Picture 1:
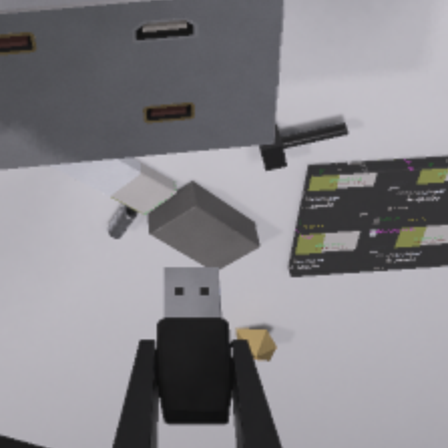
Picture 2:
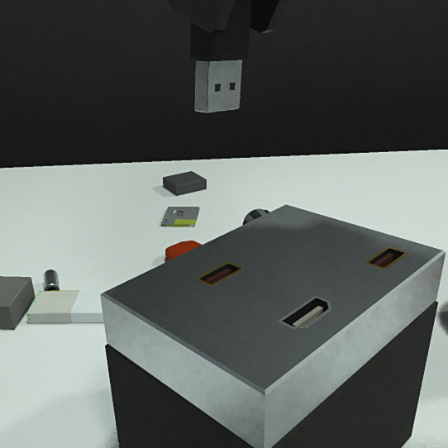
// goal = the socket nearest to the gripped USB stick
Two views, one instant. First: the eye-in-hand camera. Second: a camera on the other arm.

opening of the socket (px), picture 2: (220, 273)
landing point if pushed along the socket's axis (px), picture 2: (220, 273)
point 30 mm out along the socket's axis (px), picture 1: (182, 205)
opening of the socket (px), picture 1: (169, 112)
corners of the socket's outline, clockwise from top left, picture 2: (199, 278), (228, 263), (240, 268), (211, 284)
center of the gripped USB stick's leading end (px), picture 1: (191, 271)
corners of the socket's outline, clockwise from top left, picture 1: (146, 108), (191, 104), (191, 116), (147, 121)
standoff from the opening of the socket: 47.2 mm
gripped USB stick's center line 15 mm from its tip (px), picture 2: (220, 45)
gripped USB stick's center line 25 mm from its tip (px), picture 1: (195, 393)
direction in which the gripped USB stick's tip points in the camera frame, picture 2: [-0.01, 0.92, 0.38]
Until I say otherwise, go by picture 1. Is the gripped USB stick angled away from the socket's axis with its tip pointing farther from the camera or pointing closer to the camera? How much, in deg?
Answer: 0.0°
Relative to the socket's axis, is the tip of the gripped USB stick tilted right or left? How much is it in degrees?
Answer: right, 5.7°
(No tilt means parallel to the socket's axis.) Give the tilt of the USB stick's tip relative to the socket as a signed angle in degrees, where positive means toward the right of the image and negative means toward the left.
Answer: +5.7°
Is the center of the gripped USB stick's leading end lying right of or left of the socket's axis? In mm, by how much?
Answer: 0.0 mm
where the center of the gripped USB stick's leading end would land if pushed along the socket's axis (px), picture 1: (169, 112)
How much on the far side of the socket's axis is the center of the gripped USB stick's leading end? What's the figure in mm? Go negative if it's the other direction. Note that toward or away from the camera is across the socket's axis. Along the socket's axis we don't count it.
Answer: 0.0
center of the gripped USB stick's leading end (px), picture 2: (217, 109)
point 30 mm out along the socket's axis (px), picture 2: (218, 175)
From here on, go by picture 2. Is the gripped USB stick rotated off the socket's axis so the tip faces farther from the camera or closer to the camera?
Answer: closer
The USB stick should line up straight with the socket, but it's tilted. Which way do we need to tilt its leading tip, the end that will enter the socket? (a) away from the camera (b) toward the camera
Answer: a
